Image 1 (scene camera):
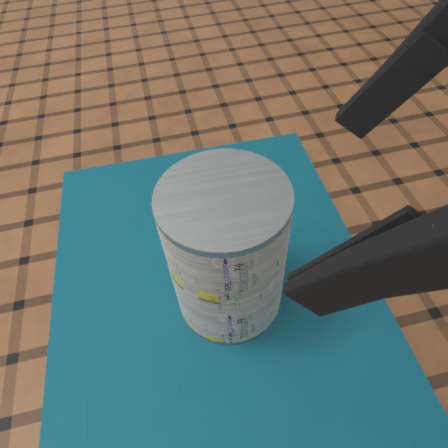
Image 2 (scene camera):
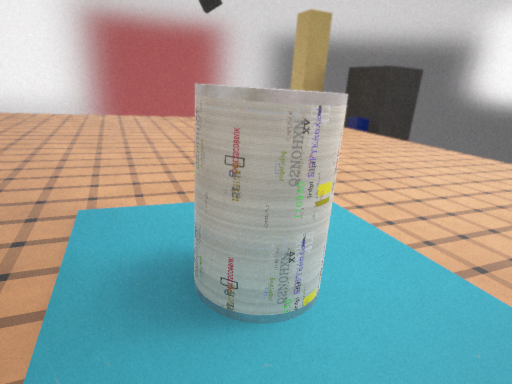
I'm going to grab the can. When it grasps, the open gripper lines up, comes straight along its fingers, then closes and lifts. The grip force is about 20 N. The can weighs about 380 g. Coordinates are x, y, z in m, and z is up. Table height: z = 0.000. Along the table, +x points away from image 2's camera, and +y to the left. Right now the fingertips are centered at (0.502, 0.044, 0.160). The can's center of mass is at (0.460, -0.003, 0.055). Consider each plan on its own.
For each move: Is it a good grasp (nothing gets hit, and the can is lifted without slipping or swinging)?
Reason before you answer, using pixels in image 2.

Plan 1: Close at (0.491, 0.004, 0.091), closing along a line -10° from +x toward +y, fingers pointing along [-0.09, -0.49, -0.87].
Open fingertips: (240, 127) and (263, 116)
Their height above the table: 0.091 m
Way in: a finger hits the can at (202, 85).
Answer: No

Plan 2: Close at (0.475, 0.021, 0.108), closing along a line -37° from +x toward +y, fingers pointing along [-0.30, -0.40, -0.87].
Open fingertips: (171, 87) and (265, 91)
Their height above the table: 0.108 m
Way in: clear.
The fingers overlap it by 0.006 m from their tips.
They meet a corner or a slope.
That's too steep for friction to hold.
Answer: No
